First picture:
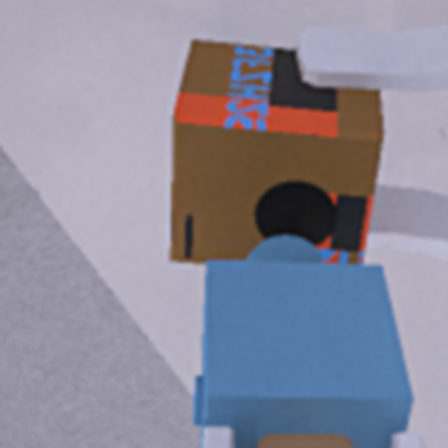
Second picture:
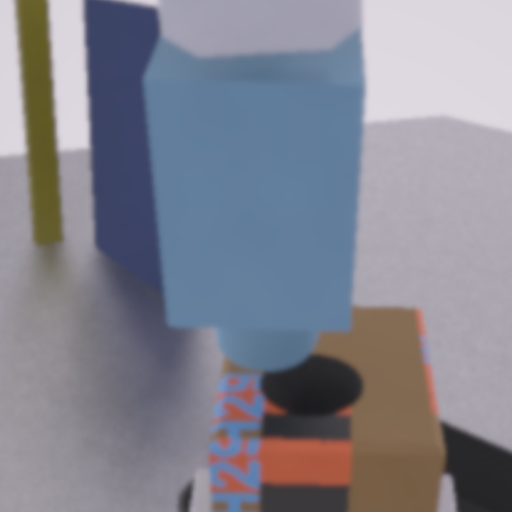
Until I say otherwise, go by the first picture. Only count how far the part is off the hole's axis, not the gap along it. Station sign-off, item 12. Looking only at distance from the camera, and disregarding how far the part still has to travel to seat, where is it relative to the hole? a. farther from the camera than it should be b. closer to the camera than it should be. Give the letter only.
a
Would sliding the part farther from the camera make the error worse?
Yes
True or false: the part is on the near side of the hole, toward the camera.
False
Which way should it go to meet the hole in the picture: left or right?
Right
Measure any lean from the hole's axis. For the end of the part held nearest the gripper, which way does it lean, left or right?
right
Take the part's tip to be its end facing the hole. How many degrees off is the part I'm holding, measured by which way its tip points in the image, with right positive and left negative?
-6°
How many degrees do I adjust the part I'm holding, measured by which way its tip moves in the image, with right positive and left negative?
6°
